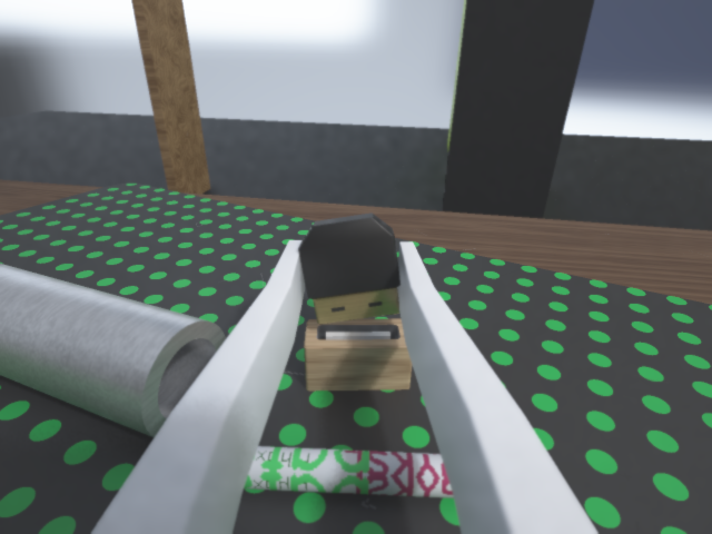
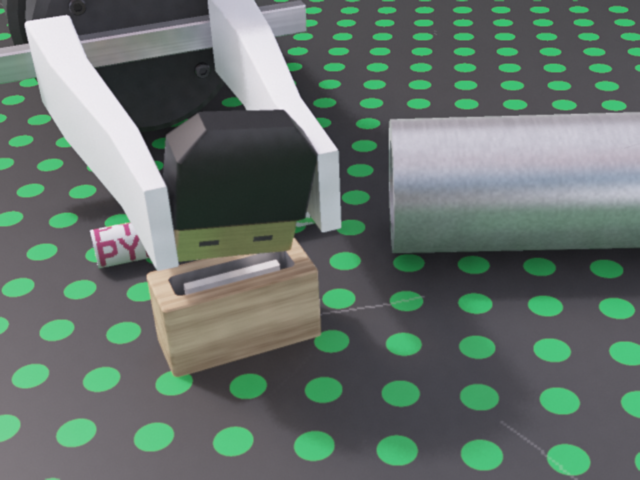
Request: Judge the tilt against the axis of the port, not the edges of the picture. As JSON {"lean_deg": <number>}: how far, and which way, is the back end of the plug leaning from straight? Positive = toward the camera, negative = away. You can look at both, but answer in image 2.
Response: {"lean_deg": 7}
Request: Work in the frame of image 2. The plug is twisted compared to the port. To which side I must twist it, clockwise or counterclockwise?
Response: Counterclockwise
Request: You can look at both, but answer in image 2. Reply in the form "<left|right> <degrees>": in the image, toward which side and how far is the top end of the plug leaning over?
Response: right 11
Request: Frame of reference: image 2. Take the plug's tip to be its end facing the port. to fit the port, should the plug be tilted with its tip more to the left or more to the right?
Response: right
